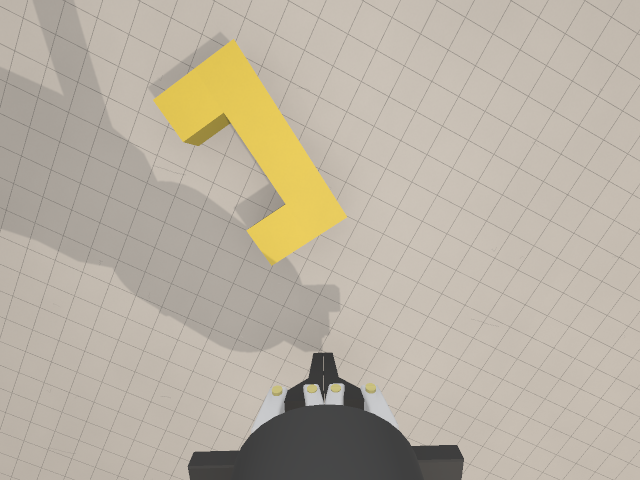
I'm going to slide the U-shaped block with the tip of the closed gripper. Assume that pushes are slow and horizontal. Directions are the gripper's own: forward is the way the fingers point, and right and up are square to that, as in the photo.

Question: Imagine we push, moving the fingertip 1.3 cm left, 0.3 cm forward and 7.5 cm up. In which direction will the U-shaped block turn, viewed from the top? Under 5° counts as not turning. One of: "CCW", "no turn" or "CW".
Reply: no turn

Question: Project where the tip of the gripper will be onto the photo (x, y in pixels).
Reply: (291, 223)
